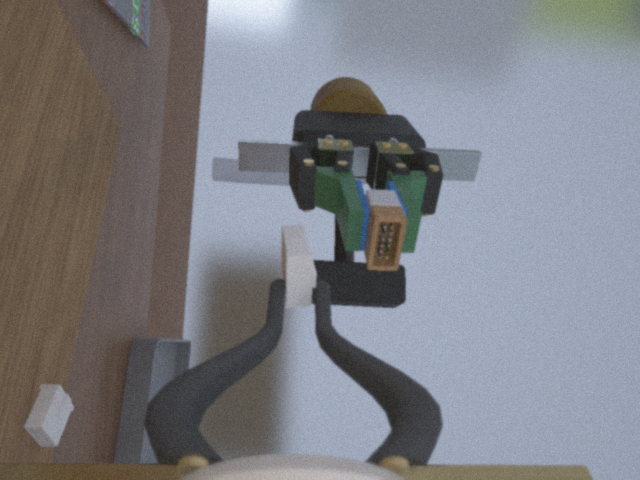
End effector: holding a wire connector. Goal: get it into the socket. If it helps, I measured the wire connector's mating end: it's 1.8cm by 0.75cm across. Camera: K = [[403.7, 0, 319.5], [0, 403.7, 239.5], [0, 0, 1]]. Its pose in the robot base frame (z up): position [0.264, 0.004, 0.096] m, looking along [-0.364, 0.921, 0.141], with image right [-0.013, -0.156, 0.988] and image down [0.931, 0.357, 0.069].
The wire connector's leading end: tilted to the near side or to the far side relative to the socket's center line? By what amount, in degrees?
1 degree to the near side
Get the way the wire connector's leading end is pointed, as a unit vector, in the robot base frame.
[-0.78, 0.62, -0.08]
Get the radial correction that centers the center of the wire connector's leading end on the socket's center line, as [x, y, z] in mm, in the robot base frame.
[-1.1, -4.7, 33.0]
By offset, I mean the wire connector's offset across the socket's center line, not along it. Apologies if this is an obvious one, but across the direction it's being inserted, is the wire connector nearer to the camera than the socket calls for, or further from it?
nearer
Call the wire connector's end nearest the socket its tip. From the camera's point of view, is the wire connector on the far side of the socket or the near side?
The near side
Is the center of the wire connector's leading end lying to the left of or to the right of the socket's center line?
left
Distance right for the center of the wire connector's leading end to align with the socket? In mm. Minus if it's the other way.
33.0
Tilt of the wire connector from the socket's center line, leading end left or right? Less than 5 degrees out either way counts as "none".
left
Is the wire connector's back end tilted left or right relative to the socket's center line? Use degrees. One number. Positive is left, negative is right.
-8
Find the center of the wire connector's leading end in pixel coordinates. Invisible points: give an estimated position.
(292, 247)
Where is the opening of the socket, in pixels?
(386, 244)
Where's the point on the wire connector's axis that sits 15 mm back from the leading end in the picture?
(297, 271)
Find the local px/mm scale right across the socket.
2.9
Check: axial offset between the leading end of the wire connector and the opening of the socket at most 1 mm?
yes
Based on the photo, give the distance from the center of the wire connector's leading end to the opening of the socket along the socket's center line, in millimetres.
0.7
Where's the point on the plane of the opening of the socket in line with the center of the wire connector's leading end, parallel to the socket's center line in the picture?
(292, 246)
